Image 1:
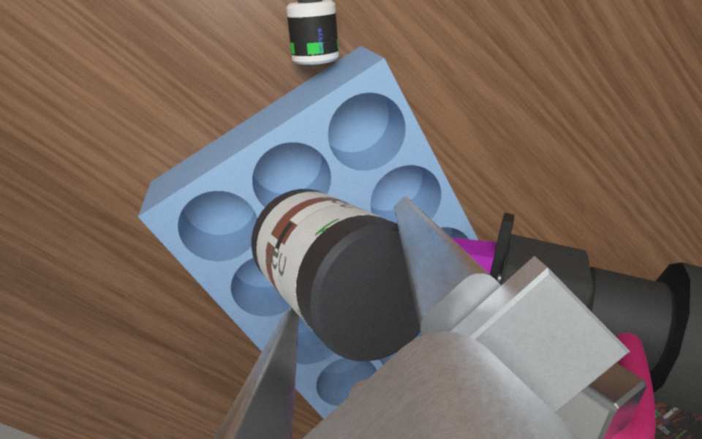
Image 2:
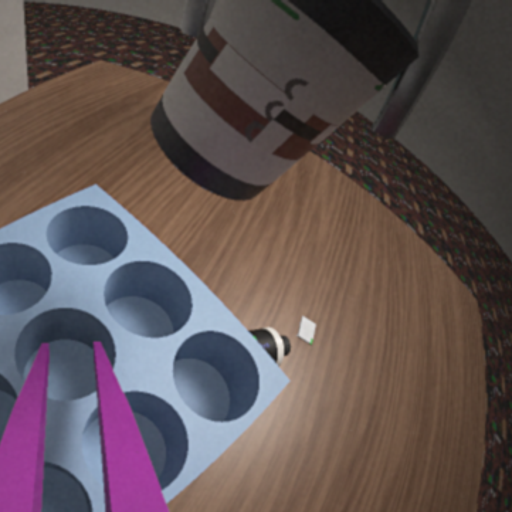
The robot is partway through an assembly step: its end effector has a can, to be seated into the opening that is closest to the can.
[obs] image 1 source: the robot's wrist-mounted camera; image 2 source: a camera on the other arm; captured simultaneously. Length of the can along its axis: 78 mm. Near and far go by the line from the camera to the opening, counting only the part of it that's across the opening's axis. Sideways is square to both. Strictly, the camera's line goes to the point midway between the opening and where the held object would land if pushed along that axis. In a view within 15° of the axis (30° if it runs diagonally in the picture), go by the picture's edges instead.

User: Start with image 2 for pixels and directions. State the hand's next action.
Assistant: Swing the can's tail end 17° to the left and 5° further from the camera, pivoting on its leading end. Shift the can 2.0 mm to the left and 7.8 mm nearer to the camera. Then guide it straight in.
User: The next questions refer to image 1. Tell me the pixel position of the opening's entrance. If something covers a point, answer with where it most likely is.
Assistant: (292, 180)
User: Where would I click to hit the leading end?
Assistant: (300, 238)
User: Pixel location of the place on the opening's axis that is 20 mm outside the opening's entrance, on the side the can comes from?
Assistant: (296, 192)
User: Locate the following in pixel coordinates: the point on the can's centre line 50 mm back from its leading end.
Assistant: (345, 270)
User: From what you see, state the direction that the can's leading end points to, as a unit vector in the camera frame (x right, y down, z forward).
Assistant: [-0.41, -0.20, 0.89]
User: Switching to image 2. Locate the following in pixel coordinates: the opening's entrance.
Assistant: (149, 296)
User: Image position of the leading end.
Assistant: (207, 149)
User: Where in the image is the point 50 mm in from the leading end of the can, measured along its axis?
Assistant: (294, 48)
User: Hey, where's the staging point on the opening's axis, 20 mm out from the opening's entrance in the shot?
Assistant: (157, 274)
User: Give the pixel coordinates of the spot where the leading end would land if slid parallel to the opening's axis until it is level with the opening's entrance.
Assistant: (156, 287)
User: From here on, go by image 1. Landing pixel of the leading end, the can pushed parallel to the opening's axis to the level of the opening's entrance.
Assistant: (282, 172)
